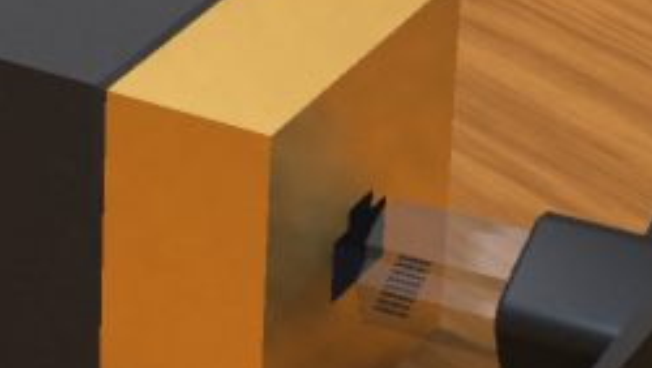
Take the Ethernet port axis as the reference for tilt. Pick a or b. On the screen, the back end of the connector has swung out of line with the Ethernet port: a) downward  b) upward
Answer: b

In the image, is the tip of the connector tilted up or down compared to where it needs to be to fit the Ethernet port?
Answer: down

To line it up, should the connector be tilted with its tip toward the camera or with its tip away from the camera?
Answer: Tilt it 3.0° with its tip away from the camera.

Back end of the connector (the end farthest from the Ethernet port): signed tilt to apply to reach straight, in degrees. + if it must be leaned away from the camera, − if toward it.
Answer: -3.0°

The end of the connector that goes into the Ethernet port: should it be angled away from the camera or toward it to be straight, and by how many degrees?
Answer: Away from the camera, 3.0°
